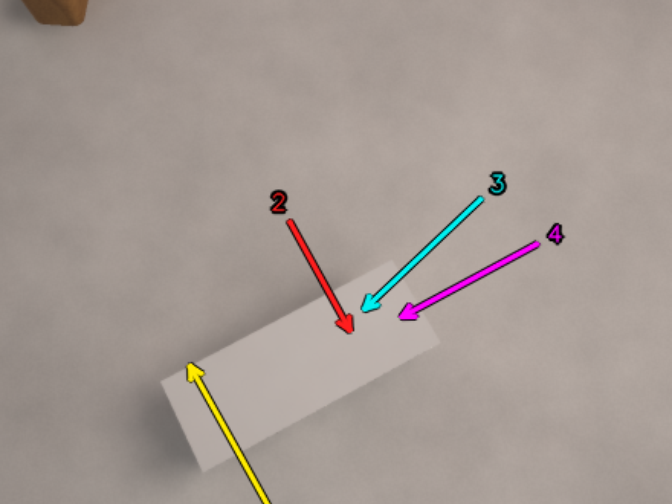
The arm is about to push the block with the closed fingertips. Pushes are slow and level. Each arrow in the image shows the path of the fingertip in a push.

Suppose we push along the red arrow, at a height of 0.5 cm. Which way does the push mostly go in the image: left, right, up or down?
down

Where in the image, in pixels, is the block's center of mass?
[302, 366]

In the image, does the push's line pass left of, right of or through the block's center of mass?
Right of it

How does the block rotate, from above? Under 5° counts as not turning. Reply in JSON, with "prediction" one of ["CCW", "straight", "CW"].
{"prediction": "CW"}
